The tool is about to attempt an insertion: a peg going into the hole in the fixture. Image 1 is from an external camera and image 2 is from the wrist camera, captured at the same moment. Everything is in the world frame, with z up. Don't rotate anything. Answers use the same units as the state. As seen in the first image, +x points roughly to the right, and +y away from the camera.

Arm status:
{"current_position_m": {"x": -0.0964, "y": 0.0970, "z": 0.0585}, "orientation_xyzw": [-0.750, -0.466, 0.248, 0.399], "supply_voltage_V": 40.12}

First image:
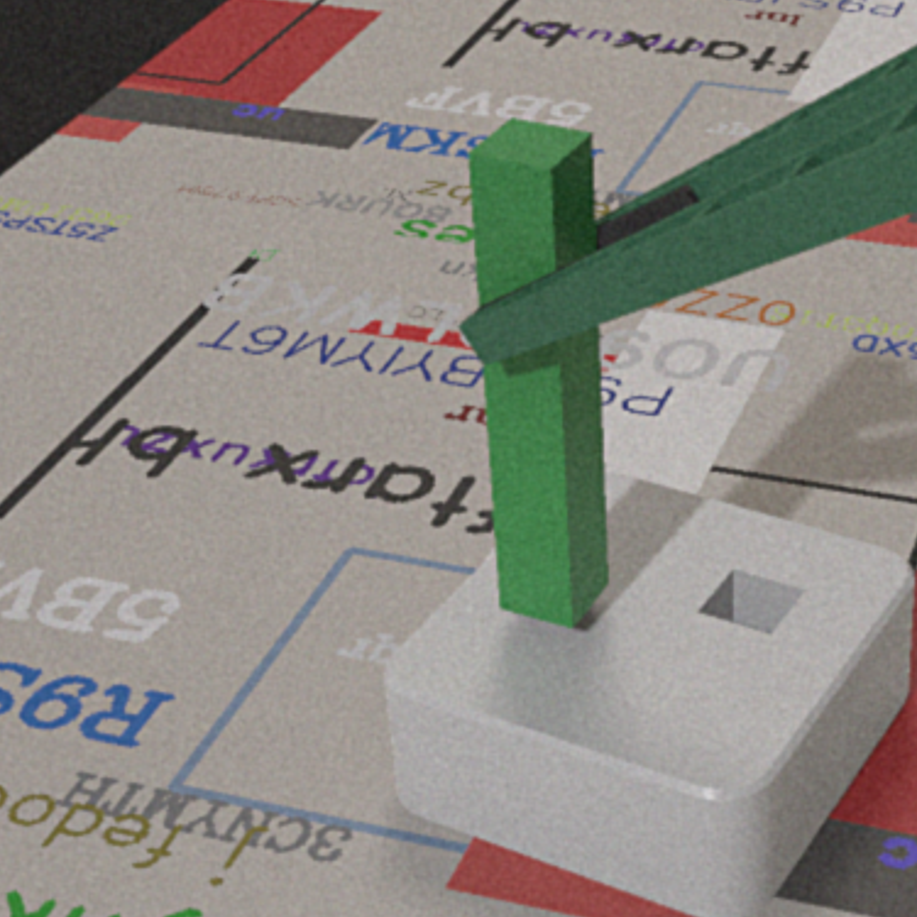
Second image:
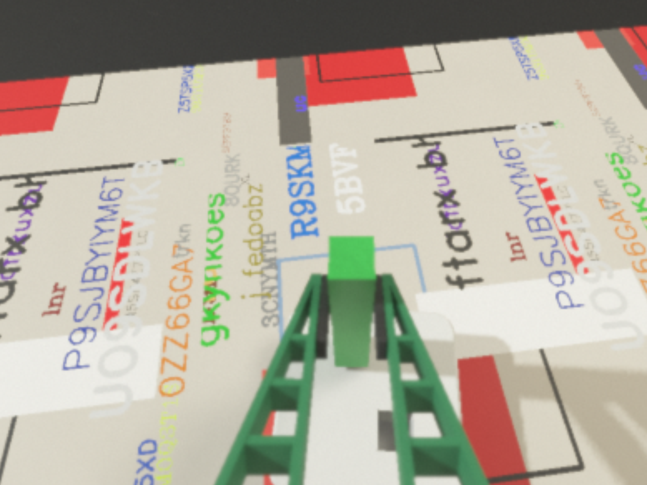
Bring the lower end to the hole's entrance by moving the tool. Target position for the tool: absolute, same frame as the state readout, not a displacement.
{"x": -0.0735, "y": 0.0986, "z": 0.0558}
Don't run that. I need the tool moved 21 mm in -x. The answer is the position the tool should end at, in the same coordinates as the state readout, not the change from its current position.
{"x": -0.1174, "y": 0.0970, "z": 0.0585}
